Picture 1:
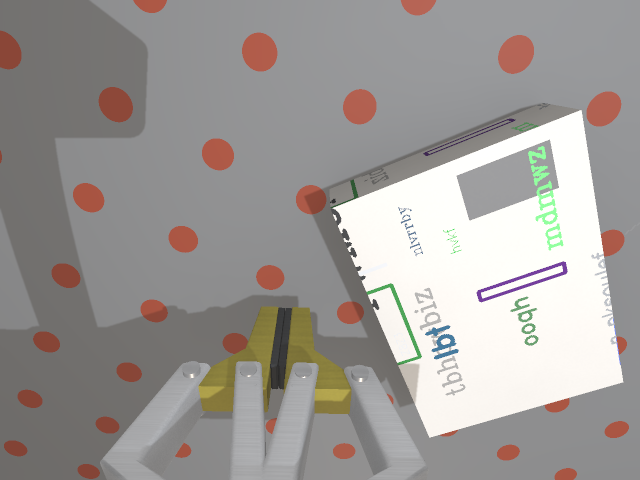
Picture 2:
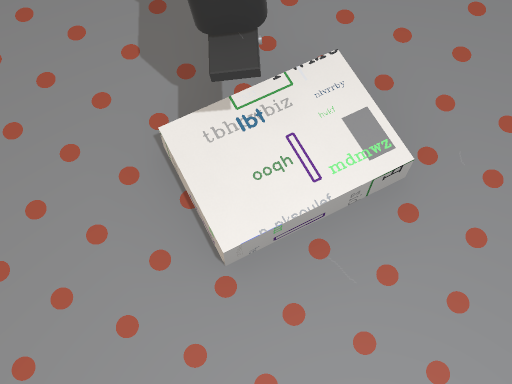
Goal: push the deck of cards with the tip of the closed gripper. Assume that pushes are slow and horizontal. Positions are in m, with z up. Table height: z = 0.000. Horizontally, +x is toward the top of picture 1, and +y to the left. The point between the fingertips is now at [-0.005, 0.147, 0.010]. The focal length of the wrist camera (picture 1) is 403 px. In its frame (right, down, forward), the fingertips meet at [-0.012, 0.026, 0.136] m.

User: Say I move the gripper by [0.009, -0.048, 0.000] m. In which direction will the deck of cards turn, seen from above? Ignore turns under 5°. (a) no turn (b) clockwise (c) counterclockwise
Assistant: a
